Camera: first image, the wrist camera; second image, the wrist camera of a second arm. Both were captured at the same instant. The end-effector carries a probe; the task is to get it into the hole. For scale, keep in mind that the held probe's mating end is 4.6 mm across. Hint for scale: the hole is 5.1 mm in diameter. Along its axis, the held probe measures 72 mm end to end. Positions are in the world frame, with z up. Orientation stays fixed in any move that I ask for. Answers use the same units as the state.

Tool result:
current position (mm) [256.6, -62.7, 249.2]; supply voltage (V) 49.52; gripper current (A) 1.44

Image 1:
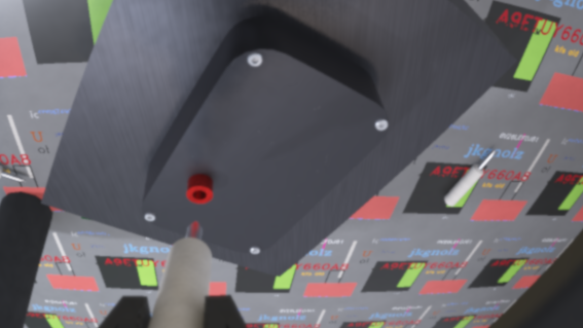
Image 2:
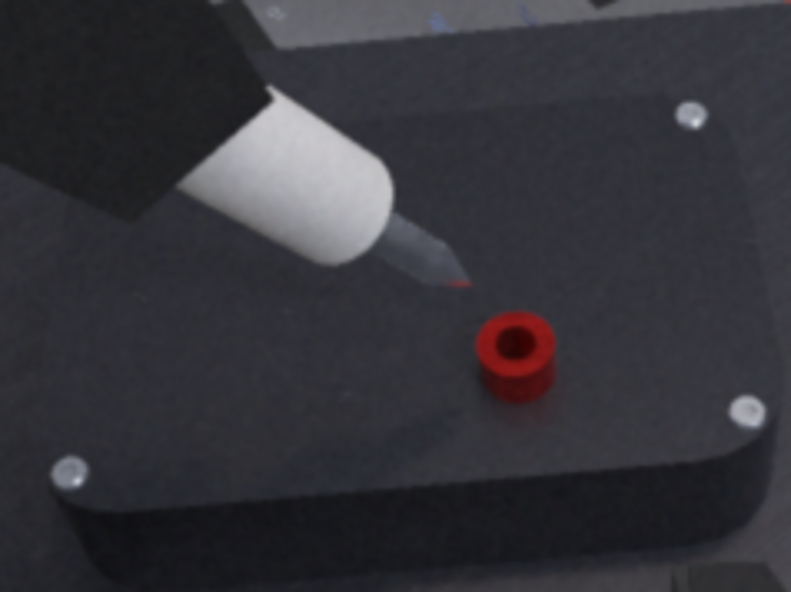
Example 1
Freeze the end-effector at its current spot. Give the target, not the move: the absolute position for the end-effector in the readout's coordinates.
[256.6, -62.7, 249.2]
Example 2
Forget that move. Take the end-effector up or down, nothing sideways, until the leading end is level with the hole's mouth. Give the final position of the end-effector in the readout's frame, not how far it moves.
[256.6, -62.7, 233.2]
